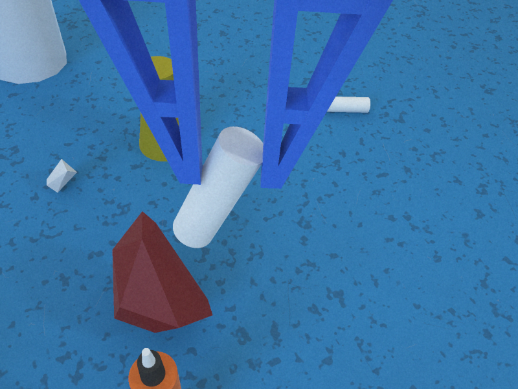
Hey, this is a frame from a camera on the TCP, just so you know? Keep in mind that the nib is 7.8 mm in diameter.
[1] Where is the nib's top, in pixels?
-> [145, 351]
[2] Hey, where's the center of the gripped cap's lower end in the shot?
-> [192, 230]
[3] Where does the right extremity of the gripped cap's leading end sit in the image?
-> [212, 230]
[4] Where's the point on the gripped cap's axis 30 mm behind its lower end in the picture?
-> [234, 159]
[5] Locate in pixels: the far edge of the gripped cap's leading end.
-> [189, 213]
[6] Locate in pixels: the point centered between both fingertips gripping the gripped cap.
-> [231, 179]
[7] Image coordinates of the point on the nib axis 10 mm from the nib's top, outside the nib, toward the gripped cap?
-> [141, 336]
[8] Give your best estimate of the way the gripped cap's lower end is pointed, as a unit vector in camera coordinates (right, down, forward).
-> [-0.42, 0.59, 0.69]
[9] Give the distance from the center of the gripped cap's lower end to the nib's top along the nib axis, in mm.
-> 30.1 mm
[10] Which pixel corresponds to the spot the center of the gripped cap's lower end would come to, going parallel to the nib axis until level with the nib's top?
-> [197, 287]
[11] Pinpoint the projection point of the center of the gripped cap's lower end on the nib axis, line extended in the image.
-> [129, 300]
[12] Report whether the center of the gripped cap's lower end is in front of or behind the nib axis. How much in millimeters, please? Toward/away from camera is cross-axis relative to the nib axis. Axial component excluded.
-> Behind, 17.1 mm
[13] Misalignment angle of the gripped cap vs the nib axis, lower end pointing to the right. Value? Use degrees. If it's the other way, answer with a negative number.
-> -20
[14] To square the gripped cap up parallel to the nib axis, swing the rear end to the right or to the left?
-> Left
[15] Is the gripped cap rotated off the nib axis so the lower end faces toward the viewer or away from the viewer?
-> Away
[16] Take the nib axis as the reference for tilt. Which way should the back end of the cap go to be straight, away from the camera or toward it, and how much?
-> Away from the camera, 7 degrees.
